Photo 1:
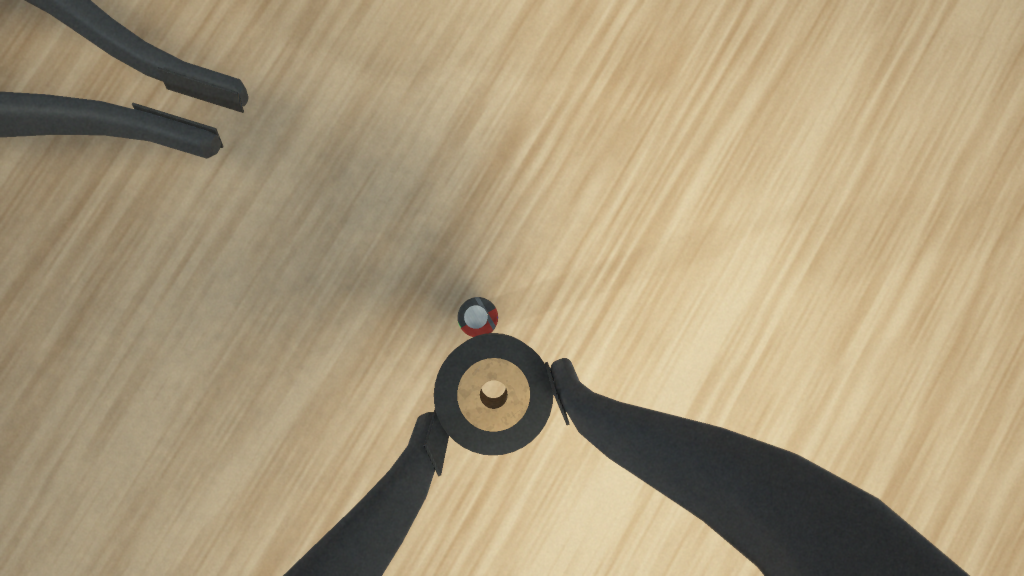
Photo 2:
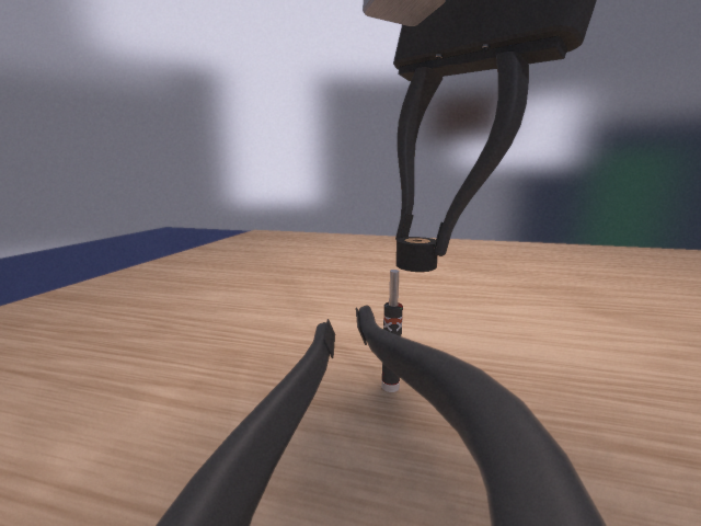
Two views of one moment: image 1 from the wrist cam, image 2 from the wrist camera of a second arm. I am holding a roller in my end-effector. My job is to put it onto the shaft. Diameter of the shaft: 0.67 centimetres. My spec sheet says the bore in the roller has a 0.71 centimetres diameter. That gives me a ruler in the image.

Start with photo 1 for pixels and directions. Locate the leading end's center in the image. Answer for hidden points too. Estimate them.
[493, 385]
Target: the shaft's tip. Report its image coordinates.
[475, 317]
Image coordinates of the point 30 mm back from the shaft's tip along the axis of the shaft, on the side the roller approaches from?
[472, 316]
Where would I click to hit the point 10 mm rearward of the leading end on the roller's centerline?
[493, 389]
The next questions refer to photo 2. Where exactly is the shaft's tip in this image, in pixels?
[394, 270]
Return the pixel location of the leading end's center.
[416, 266]
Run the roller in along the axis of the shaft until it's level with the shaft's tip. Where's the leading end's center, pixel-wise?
[416, 266]
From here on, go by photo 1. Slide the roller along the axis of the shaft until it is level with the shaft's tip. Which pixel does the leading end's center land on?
[493, 385]
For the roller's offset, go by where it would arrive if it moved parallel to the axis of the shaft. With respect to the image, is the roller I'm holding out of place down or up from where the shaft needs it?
down
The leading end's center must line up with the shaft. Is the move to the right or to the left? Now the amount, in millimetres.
5.2 mm left
